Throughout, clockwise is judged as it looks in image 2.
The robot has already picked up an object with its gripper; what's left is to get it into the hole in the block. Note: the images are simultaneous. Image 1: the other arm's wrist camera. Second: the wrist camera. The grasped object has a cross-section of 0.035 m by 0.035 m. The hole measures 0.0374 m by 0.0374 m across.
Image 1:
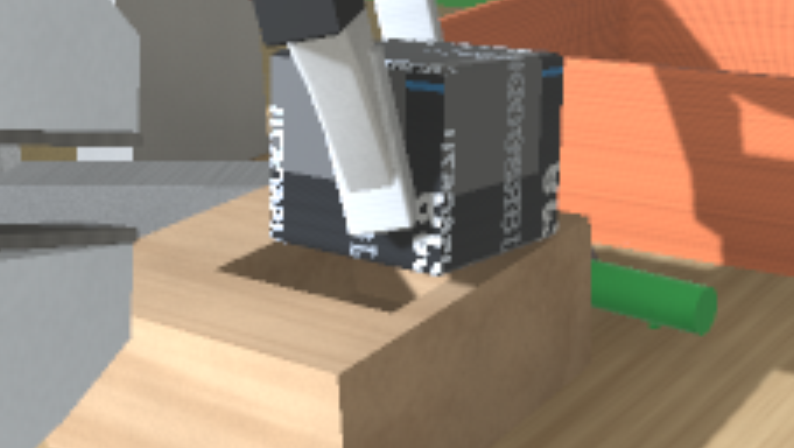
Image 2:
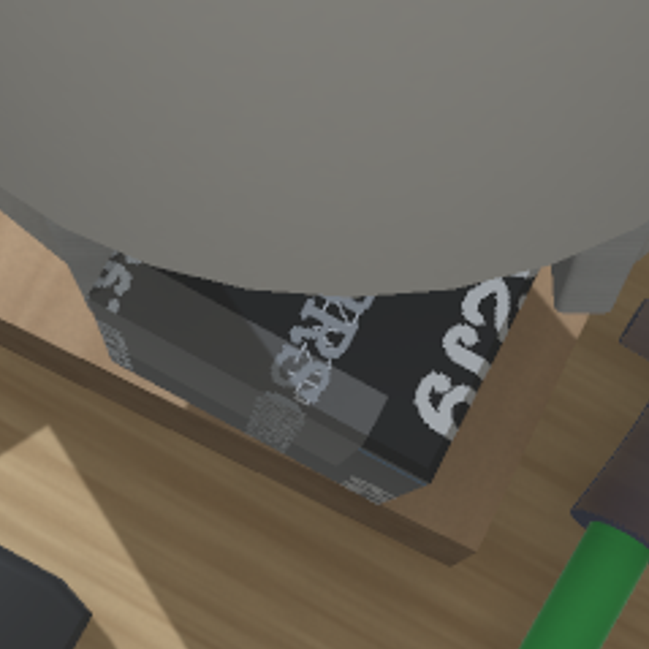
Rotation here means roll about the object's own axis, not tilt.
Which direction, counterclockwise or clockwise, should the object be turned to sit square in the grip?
Counterclockwise
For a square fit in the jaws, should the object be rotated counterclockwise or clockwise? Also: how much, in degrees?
Counterclockwise, 28°
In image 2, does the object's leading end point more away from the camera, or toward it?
Away
